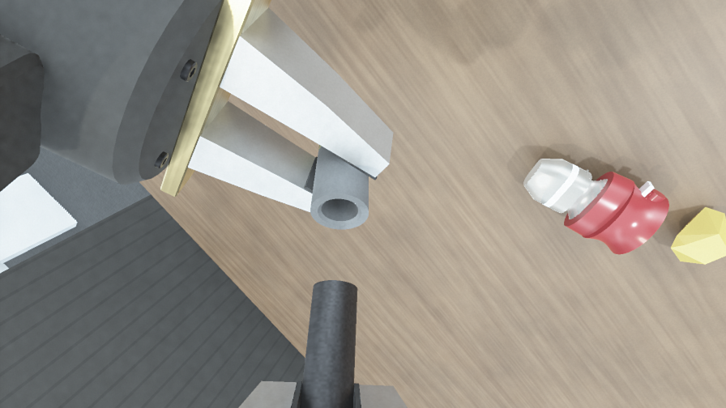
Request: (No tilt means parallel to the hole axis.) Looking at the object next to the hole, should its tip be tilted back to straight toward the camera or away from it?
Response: Its tip should be tilted back away from the camera.
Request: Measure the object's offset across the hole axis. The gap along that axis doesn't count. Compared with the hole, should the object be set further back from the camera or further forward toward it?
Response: Further back
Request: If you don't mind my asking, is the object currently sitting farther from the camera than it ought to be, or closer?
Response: closer
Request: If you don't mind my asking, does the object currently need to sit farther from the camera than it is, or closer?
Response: farther
